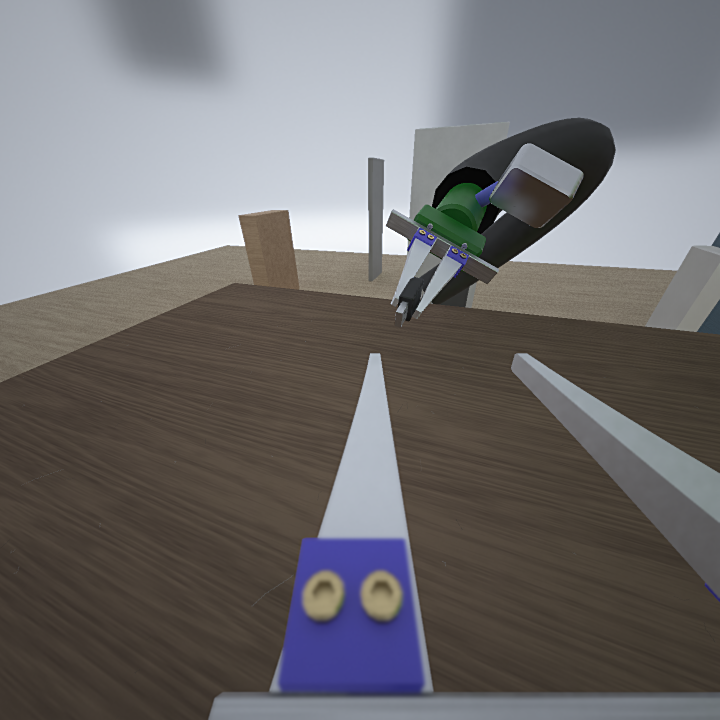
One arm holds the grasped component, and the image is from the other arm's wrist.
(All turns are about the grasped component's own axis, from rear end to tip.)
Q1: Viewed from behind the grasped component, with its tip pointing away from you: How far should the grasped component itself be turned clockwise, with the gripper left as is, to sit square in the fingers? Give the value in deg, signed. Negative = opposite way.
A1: -19
